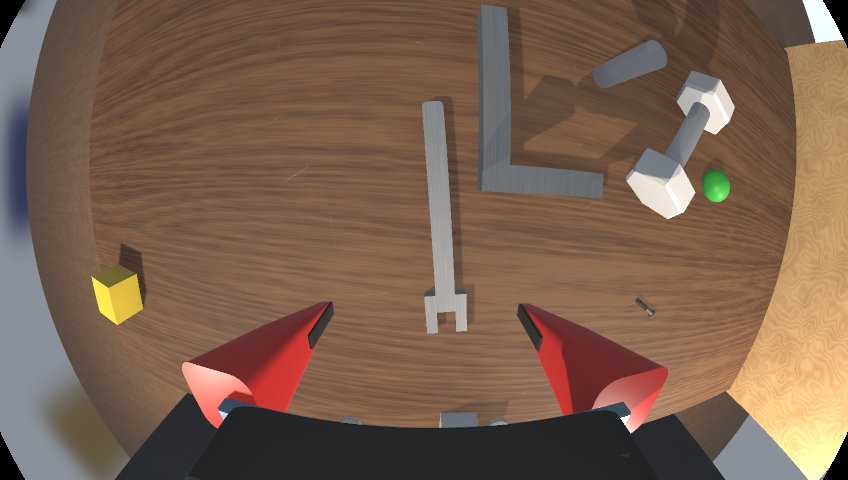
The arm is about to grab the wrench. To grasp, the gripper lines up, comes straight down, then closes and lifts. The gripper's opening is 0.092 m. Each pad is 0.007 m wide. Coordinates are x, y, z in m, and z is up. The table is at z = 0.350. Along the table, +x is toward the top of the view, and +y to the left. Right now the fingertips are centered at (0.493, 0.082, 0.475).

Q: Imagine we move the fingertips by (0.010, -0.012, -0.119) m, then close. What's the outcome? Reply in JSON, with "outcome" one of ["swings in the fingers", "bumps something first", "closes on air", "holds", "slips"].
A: {"outcome": "holds"}

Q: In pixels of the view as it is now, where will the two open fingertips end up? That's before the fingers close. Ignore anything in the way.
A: (386, 234) and (492, 235)

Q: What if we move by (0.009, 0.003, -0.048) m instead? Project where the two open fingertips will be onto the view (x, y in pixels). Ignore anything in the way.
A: (348, 260) and (492, 262)

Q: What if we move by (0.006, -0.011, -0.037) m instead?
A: (367, 271) and (518, 272)

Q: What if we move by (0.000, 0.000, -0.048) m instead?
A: (354, 274) and (496, 275)

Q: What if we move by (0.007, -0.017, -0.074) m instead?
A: (386, 252) and (511, 253)

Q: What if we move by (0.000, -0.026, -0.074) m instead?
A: (398, 261) and (522, 261)

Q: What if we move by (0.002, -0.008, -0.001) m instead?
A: (349, 303) and (532, 304)

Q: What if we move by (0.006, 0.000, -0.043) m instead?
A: (352, 267) and (499, 268)

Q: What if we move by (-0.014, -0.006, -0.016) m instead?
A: (354, 316) and (516, 317)
